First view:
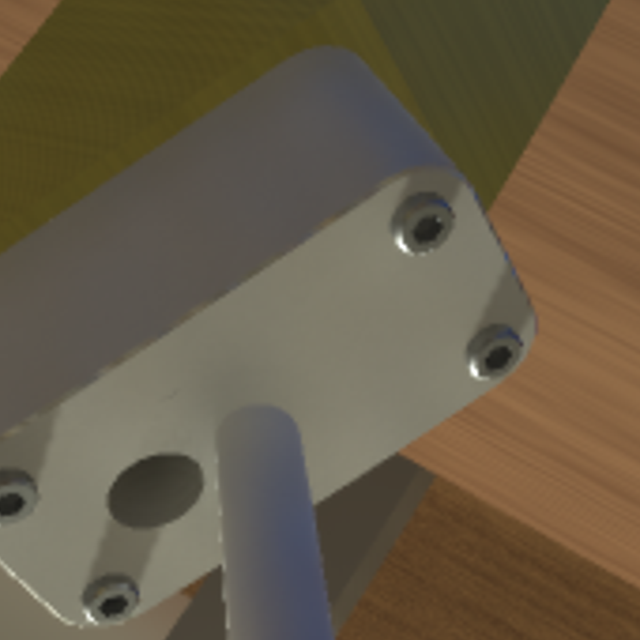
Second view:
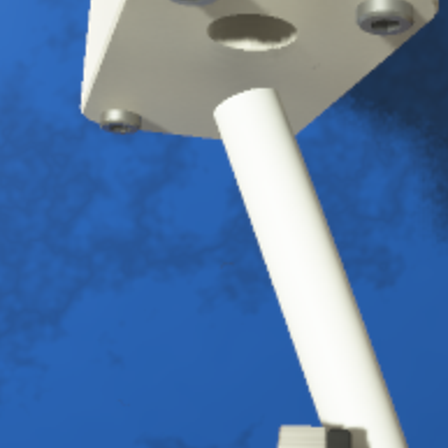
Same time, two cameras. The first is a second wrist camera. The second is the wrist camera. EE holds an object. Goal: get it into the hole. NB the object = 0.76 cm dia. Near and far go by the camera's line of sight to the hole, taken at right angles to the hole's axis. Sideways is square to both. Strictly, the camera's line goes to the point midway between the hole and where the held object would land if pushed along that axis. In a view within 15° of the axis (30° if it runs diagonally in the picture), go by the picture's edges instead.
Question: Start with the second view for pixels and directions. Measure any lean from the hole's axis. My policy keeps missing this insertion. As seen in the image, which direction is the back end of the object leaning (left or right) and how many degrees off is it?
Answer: Right, 21 degrees

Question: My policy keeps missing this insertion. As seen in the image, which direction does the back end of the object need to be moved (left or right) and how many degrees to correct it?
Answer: Left, 21 degrees

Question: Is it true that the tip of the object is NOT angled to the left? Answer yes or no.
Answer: no

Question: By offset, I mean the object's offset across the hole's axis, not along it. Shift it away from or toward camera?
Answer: Toward

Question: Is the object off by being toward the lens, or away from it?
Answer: Away from the lens, 10.9 mm.

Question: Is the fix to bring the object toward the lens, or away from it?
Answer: Toward the lens, 10.9 mm.

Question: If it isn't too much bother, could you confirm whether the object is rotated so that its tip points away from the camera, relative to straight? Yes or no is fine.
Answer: Yes

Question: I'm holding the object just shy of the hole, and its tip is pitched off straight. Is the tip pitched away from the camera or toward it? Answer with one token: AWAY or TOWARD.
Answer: AWAY

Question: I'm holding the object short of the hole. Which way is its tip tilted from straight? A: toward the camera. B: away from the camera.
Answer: B
